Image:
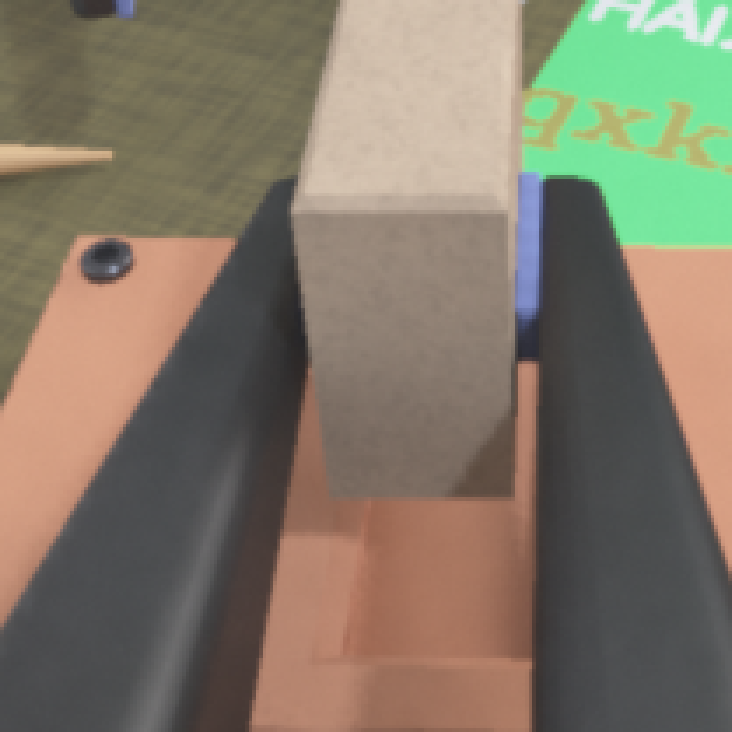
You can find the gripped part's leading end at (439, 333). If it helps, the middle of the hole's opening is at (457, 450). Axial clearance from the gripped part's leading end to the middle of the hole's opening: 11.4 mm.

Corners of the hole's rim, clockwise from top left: (395, 297), (551, 299), (537, 645), (338, 640)
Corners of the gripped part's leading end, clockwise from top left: (387, 203), (516, 203), (504, 497), (342, 496)
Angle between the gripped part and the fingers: 90°
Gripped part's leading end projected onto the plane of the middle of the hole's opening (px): (445, 420)
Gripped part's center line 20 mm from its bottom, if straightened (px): (427, 158)

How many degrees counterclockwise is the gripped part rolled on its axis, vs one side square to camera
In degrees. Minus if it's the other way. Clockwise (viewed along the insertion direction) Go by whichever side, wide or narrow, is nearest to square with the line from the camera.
-7

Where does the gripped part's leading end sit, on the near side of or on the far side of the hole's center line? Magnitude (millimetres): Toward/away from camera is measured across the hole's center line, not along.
3.5 mm to the far side

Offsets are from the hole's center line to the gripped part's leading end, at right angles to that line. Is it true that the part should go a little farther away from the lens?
No

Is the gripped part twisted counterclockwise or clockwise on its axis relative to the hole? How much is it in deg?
1° counterclockwise

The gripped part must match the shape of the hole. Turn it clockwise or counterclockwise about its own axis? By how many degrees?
1° clockwise
